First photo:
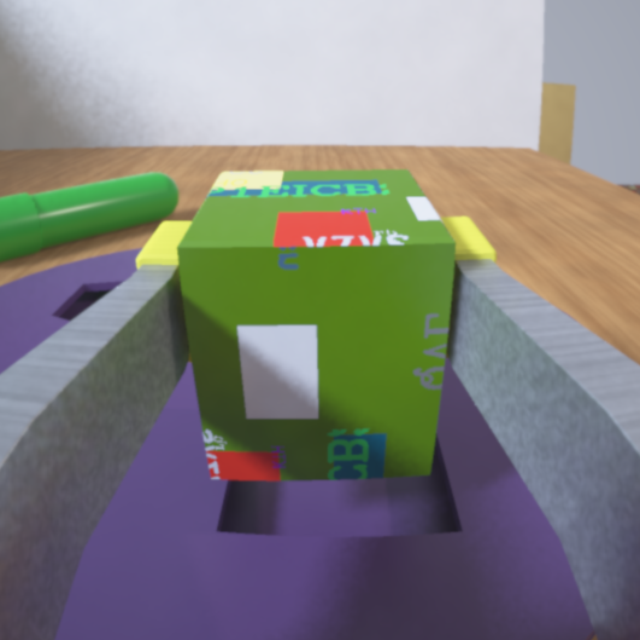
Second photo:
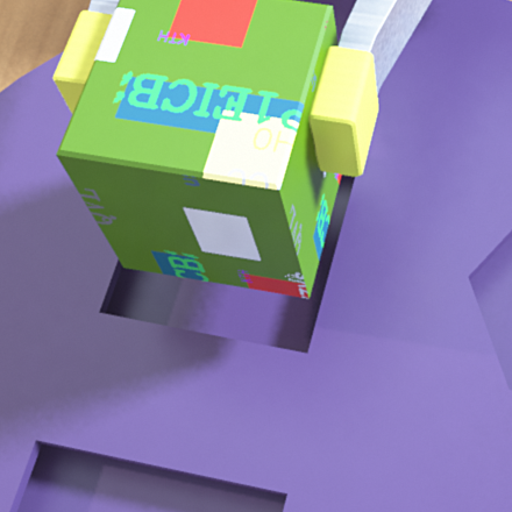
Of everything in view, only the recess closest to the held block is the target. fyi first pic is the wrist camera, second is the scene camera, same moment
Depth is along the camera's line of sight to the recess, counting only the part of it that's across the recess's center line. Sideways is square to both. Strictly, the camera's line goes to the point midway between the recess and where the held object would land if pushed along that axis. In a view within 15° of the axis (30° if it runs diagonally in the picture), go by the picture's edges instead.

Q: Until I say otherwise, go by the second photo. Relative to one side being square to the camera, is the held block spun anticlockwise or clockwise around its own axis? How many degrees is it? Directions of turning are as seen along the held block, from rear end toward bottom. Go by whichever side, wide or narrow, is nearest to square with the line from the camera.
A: Clockwise, 31.6°
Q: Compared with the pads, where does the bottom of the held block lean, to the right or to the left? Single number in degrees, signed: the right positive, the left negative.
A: 0.0
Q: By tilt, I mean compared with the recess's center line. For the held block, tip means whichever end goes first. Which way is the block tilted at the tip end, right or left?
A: Left
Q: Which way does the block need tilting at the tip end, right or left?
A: Right
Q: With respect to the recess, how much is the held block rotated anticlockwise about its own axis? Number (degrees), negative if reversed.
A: 1.6
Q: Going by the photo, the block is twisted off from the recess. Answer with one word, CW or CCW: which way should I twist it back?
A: CW
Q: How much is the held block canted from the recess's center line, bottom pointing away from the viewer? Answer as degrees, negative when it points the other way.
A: -2.1
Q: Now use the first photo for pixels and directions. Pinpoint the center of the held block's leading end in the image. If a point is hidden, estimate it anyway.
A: (319, 415)
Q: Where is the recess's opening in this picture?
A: (338, 459)
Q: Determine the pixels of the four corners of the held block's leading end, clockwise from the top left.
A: (238, 364), (398, 361), (425, 475), (216, 479)
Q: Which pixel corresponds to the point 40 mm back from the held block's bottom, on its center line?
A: (316, 231)
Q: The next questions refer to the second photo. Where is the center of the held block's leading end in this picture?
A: (241, 201)
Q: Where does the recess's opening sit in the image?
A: (233, 233)
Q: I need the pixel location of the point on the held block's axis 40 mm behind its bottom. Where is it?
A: (205, 94)
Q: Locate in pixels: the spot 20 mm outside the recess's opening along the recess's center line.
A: (213, 194)
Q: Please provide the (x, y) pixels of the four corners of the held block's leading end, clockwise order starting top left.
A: (182, 114), (347, 139), (307, 296), (128, 266)
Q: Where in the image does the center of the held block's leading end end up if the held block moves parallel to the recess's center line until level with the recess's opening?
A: (254, 228)
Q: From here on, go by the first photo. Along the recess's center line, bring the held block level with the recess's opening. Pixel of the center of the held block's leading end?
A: (319, 465)
